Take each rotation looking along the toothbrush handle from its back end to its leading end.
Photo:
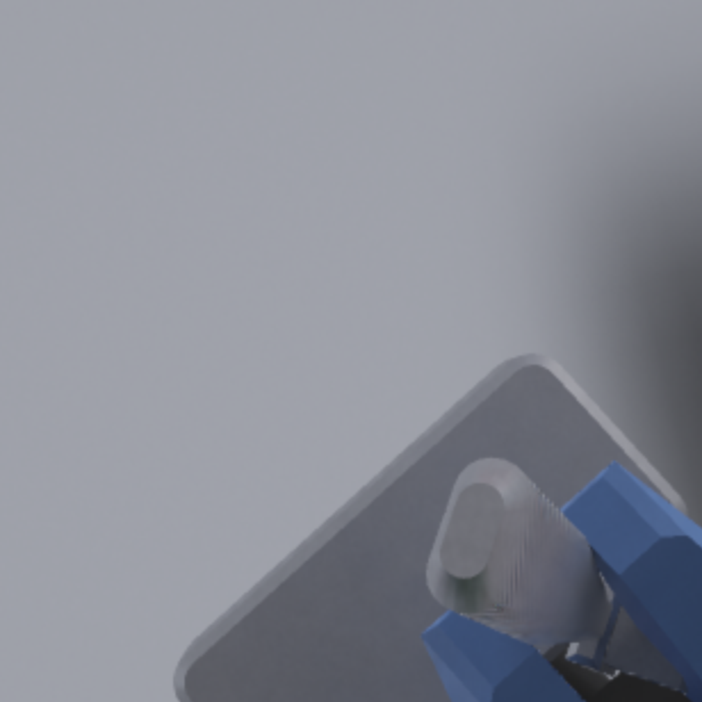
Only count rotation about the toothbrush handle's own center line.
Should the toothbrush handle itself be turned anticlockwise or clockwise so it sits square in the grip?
anticlockwise
